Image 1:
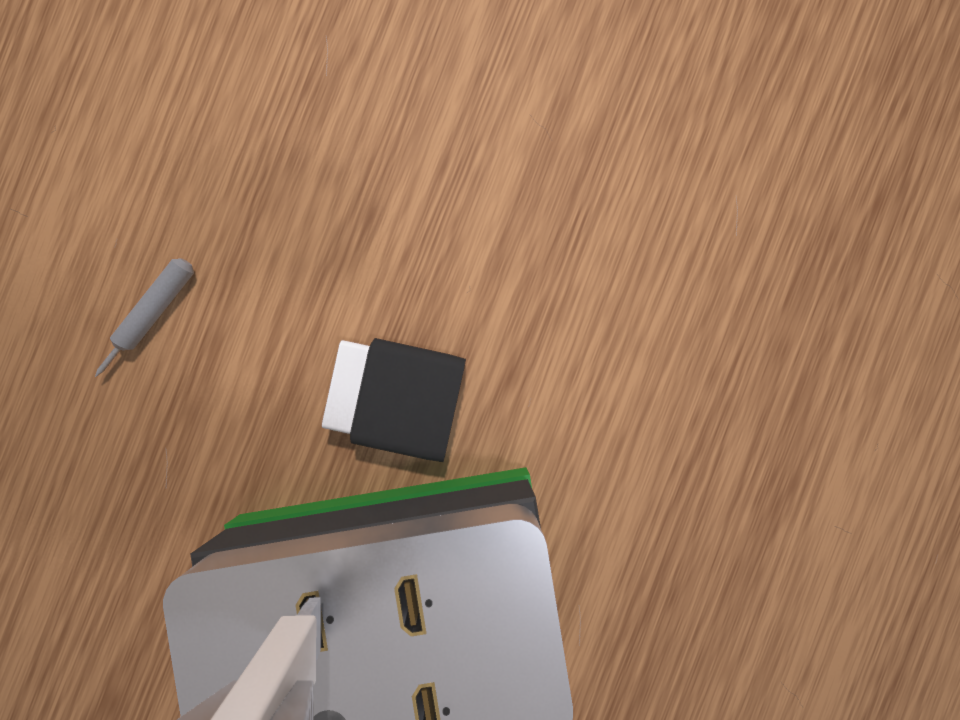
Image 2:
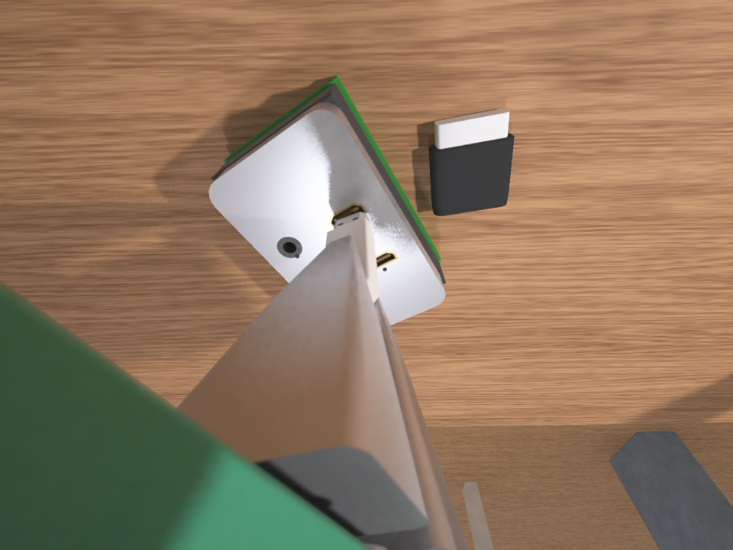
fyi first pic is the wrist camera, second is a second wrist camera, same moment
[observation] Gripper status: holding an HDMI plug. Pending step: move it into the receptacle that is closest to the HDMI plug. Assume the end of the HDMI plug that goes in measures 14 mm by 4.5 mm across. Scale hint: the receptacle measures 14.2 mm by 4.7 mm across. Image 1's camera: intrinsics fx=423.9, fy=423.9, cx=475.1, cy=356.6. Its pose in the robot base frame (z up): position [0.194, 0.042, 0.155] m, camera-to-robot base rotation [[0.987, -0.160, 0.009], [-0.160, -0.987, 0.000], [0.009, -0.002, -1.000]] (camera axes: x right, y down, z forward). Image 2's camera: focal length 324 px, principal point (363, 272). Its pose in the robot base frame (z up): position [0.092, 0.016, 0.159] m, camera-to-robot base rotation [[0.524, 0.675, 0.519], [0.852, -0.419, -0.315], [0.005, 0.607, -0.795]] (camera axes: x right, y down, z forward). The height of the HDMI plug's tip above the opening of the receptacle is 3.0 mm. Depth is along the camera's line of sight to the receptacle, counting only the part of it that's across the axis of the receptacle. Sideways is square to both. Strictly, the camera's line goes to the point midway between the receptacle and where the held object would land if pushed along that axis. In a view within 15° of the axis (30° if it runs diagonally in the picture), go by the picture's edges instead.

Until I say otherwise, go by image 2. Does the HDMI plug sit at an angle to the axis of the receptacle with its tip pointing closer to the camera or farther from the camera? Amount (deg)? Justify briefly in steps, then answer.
If it were straight, the HDMI plug would be seen about 28° from end-on
It's seen about 30° from end-on
Its rear end leans 30 - 28 = 2° farther from the camera, so its tip points closer to the camera
=> Closer, 2°
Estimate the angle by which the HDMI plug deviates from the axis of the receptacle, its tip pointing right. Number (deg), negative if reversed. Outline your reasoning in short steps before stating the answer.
Tip at (350, 220)
10 mm back along its center line: (350, 234)
If it were straight, that would be at (349, 233)
The difference has a component of 0.6 px right
At about 2.71 px/mm, that's 0.6 / 2.71 = 0.2 mm
Its rear end leans asin(0.2 / 10) = 1° that way, so its tip points left
=> -1
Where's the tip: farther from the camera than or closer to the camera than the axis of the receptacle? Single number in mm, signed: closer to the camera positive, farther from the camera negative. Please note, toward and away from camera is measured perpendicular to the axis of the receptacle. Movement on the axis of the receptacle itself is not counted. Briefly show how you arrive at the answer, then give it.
Image 2: tip at (350, 220), receptacle at (346, 215)
Image 1: tip at (311, 624), receptacle at (310, 622)
Let g be the gap along the axis, d the offset away from image 2's camera, and s the offset to the right in image 2
s ≈ 1.8 mm
In image 2 it looks 1.8 mm out along the axis: 0.46 g + 0.89 d - 0.01 s = 1.8
In image 1 it looks 0.3 mm out along the axis: 0.59 g - 0.05 d - 0.81 s = 0.3
Solving: g = 3.0 mm, d = 0.5 mm
=> -0.5
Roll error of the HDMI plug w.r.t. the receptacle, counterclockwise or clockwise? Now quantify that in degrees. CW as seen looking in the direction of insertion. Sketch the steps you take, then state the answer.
Across its tip, its midline runs from (334, 226) to (366, 214)
Matched to the receptacle, that would run from (335, 228) to (365, 212)
So it's rolled about 9° clockwise
=> Clockwise, 9°
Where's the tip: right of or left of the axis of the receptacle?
Right
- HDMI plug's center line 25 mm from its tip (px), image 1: (268, 702)
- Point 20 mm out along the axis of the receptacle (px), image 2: (344, 242)
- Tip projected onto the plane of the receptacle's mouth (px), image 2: (350, 217)
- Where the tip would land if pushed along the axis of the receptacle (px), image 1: (315, 617)
